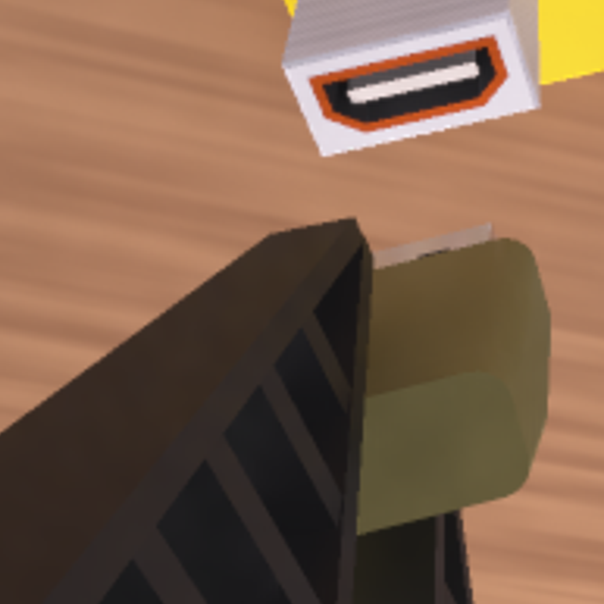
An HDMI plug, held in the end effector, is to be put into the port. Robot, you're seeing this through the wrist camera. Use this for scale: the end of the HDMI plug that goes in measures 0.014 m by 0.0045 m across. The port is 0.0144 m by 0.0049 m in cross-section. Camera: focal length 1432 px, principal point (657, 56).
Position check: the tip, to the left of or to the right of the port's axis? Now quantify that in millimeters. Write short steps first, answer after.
Tip at (406, 274), port at (413, 88)
Gap along the axis ≈ 22.0 mm
Pushed straight in, it lands at (423, 100)
Its miss has a component of 11.3 px to the right
Scale that way ≈ 11.96 px/mm
Offset = 11.3 / 11.96 = 0.9 mm
So: Right, 0.9 mm

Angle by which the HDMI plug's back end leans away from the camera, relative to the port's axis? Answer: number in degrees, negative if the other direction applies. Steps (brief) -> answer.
Tip at (406, 274)
20 mm back along its center line: (367, 393)
If it were straight, that would be at (384, 495)
The difference has a component of 82.9 px nearer to the camera
At about 11.67 px/mm, that's 82.9 / 11.67 = 7.1 mm
Its back end leans asin(7.1 / 20) = 21° that way, so its tip points further from the camera
So: -21

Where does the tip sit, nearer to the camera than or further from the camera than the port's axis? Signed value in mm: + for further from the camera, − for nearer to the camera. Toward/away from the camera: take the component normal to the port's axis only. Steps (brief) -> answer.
Tip at (406, 274), port at (413, 88)
Gap along the axis ≈ 22.0 mm
Pushed straight in, it lands at (423, 100)
Its miss has a component of 11.3 px further from the camera
Scale that way ≈ 9.72 px/mm
Offset = 11.3 / 9.72 = 1.2 mm
So: 1.2

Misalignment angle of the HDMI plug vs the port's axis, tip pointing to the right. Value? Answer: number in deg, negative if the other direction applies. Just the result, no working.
5
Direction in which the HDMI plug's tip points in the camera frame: [-0.06, -0.20, 0.98]
